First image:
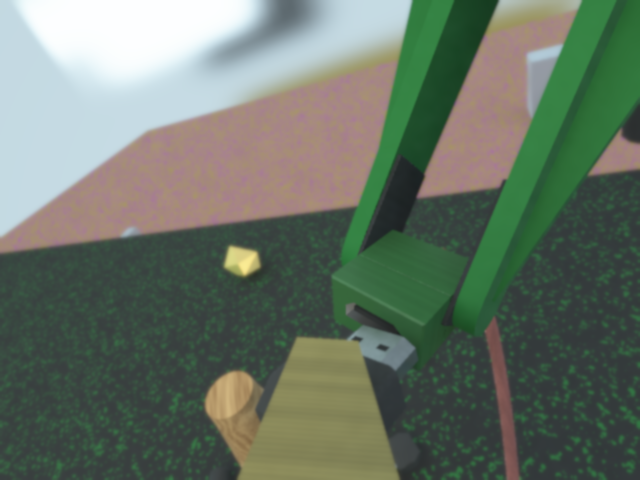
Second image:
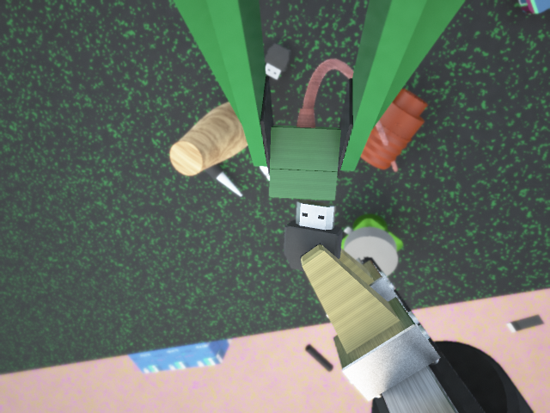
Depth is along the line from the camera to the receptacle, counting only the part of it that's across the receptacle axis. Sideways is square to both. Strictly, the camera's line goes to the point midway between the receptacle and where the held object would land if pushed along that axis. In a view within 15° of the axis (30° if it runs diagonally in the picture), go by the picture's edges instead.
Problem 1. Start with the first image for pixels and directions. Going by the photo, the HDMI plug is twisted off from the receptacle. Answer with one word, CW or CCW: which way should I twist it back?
CW
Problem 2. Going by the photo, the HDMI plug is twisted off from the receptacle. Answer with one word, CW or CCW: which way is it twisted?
CCW
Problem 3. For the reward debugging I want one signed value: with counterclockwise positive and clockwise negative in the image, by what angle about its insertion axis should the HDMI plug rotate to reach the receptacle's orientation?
-18°
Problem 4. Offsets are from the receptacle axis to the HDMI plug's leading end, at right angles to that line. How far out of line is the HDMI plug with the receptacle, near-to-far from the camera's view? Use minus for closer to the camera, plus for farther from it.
-3 mm
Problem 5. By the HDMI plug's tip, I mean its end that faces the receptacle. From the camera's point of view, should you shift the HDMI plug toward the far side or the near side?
The far side
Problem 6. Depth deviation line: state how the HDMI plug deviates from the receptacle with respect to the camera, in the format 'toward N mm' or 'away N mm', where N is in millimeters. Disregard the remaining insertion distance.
toward 3 mm
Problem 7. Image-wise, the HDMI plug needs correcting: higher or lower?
Higher
